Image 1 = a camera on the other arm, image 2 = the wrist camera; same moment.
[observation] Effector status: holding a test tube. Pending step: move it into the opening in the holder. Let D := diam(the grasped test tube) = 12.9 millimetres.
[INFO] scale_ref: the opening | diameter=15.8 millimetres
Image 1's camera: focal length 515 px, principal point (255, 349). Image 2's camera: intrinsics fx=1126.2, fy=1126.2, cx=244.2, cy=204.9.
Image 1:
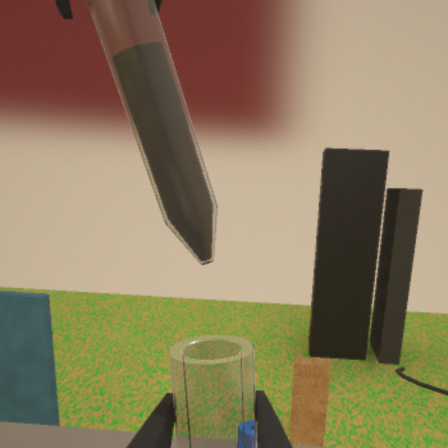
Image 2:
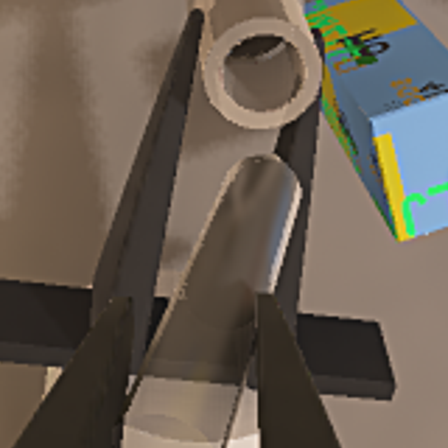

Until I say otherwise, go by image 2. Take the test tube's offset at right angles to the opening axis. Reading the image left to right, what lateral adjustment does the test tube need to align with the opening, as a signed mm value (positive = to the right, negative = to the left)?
+2.3 mm
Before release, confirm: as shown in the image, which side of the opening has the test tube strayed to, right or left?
Left
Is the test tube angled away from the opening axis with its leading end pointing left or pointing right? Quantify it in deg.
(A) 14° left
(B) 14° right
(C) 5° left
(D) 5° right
B
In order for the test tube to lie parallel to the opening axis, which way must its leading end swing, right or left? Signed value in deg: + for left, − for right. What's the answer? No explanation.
14
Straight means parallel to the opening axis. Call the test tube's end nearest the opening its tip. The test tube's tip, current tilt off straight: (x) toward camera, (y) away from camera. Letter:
y
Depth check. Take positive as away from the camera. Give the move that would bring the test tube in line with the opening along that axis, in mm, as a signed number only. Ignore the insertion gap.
-6.3
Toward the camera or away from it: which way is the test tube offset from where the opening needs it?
Away
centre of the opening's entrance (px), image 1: (211, 348)
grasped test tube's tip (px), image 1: (207, 262)
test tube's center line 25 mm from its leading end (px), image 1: (171, 155)
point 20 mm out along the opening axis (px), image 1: (207, 274)
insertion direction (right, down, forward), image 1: [0.03, 0.94, 0.34]
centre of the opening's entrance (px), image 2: (263, 74)
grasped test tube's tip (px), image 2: (272, 163)
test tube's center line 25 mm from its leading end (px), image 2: (248, 227)
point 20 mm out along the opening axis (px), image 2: (274, 118)
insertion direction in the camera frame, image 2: [-0.09, -0.48, 0.87]
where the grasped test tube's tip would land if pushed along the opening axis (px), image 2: (259, 107)
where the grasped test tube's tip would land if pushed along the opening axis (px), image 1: (212, 357)
